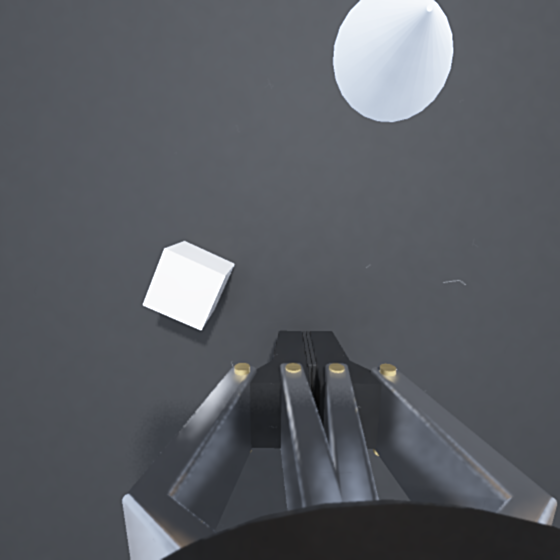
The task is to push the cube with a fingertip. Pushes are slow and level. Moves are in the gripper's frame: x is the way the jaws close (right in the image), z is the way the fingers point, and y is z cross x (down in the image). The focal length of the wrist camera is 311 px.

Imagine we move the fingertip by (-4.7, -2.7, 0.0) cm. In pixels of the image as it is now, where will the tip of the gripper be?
(188, 293)

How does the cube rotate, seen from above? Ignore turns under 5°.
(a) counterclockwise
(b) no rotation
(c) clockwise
c
